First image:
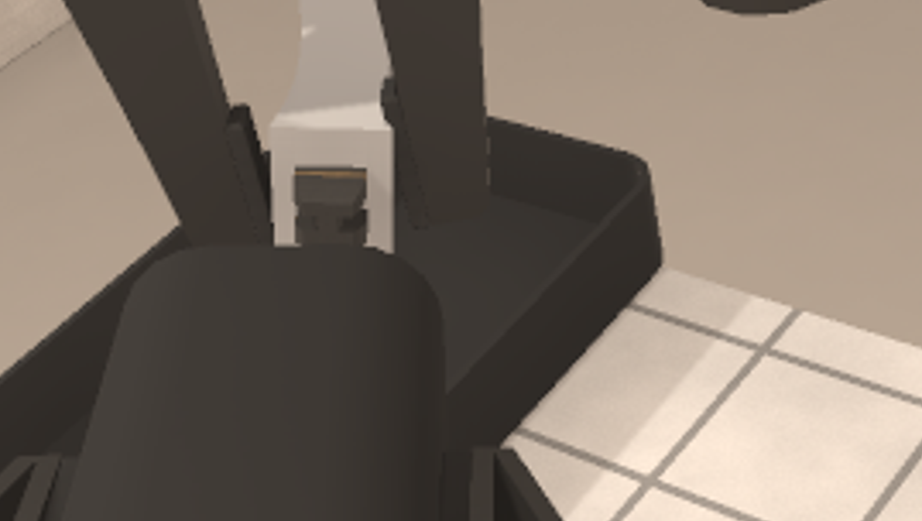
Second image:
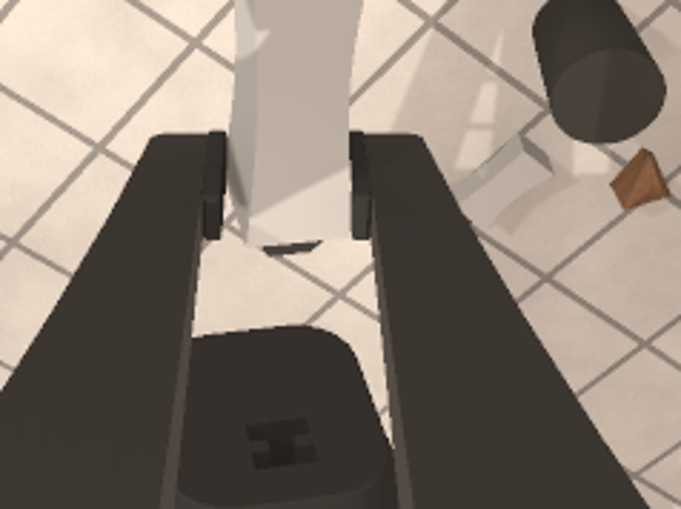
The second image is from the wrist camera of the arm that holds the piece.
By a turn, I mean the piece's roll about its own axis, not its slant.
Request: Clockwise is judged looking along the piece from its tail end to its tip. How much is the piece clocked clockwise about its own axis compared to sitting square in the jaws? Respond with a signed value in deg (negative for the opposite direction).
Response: -12.4
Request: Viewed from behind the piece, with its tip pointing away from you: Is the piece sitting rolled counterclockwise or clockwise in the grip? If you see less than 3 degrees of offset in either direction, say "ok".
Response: counterclockwise
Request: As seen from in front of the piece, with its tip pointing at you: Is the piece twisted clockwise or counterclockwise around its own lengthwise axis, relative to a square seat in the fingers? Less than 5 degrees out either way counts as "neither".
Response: clockwise
